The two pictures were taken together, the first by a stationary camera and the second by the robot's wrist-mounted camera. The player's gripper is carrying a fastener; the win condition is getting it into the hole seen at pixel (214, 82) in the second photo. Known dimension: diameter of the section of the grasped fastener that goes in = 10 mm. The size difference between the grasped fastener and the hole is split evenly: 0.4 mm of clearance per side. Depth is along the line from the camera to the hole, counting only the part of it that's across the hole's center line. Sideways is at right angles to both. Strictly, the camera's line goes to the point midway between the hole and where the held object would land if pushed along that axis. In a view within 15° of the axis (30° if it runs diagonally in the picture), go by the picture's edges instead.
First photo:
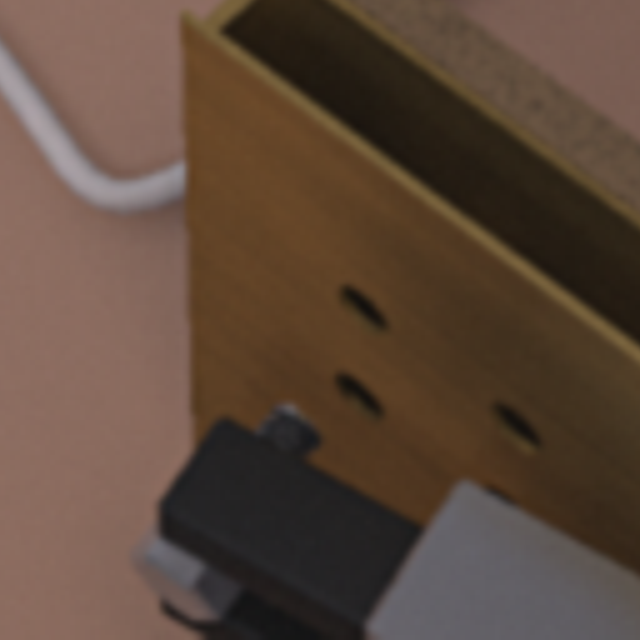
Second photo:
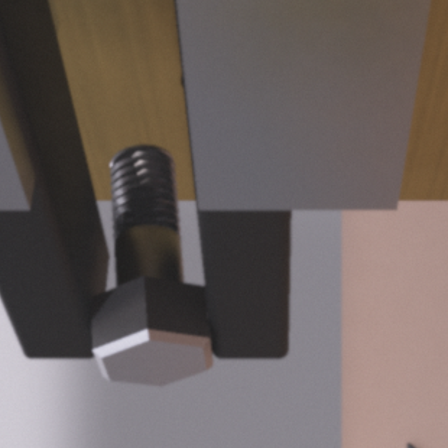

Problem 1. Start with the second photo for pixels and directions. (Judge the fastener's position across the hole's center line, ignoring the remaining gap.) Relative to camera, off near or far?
Far
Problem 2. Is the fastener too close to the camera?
No.
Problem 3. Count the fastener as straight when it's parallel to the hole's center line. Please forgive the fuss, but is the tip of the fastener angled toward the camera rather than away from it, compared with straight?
No
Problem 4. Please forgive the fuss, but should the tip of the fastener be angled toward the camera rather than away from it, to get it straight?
Yes
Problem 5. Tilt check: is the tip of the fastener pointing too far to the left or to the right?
left
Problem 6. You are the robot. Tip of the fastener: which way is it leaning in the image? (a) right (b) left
b
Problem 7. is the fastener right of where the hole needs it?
no
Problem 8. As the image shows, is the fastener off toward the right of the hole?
No
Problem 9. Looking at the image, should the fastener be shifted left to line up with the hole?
No
